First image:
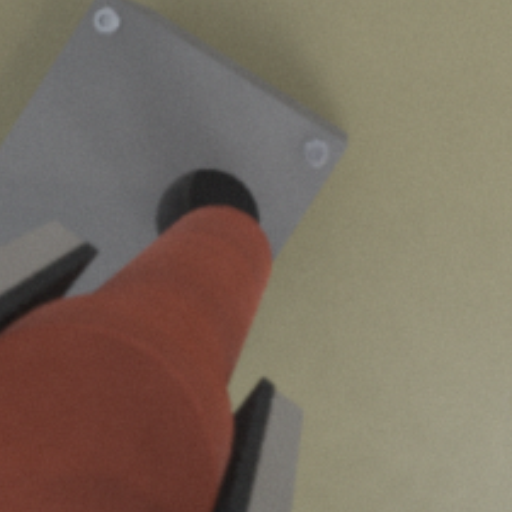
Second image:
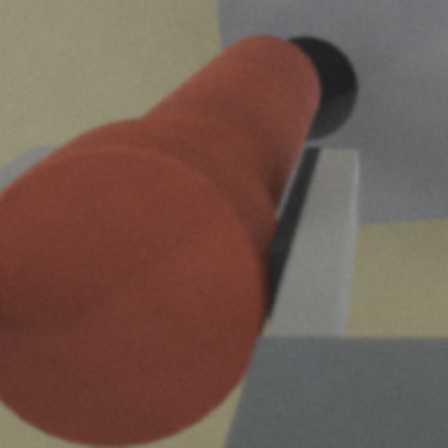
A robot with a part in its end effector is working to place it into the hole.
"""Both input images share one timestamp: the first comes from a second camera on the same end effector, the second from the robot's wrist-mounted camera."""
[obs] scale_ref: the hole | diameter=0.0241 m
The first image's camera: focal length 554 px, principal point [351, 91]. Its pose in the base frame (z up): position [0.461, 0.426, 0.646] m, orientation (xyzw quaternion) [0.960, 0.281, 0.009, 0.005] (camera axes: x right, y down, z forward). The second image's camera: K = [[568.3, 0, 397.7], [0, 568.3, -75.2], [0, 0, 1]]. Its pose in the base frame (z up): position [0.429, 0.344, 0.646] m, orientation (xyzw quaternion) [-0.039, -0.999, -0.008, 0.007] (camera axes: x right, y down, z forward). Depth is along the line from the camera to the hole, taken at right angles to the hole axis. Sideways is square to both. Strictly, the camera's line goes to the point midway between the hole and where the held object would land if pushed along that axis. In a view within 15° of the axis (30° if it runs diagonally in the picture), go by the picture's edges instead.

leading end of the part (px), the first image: [216, 260]
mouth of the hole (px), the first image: [207, 219]
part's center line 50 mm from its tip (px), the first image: [125, 388]
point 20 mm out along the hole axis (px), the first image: [182, 245]
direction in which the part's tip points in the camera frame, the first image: [-0.01, -0.02, 1.00]
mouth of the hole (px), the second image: [305, 88]
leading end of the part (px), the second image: [262, 91]
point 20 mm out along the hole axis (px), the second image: [289, 120]
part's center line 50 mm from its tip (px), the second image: [171, 217]
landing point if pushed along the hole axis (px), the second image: [272, 78]
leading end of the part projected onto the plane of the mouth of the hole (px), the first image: [226, 247]
